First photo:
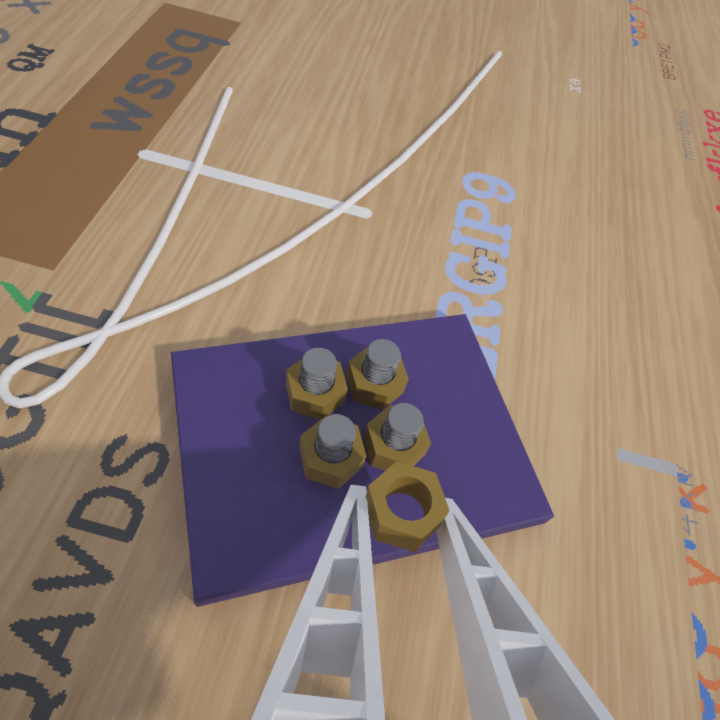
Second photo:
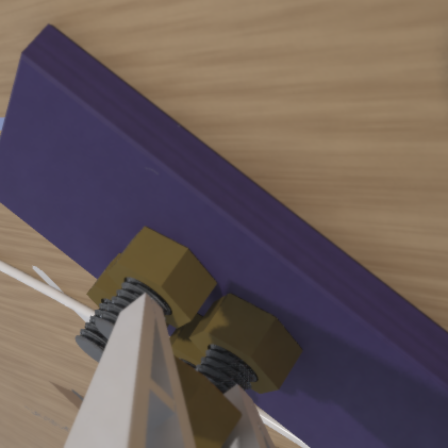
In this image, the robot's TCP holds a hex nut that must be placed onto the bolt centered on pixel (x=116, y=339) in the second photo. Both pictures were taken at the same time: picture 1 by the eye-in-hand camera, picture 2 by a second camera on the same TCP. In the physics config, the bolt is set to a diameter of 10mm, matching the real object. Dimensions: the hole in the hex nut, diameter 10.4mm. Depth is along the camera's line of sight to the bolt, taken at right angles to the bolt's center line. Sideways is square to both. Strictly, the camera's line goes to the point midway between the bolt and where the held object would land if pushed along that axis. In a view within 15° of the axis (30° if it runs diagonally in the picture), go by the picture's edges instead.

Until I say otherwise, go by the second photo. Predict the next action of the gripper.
Tilt the hex nut's tail end 5 degrees towards the camera, pivoting on its leading end. Move the hex nut 12.7 mm left and 23.9 mm away from the camera. Then slide it straight on.
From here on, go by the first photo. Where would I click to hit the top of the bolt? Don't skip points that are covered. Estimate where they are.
(405, 418)
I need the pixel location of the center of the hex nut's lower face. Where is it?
(402, 514)
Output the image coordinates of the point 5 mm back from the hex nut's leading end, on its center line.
(406, 504)
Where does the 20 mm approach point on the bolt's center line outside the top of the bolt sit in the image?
(422, 378)
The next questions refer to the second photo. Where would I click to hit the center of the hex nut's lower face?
(190, 377)
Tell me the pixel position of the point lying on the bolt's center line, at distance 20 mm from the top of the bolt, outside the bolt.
(45, 438)
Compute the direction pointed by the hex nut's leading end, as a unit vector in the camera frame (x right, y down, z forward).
[0.61, -0.73, 0.32]
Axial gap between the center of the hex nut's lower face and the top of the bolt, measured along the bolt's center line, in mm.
3.6 mm
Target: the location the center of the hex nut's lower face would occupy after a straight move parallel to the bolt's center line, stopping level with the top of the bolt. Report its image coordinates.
(204, 356)
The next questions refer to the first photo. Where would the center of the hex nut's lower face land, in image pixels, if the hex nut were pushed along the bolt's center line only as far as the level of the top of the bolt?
(399, 519)
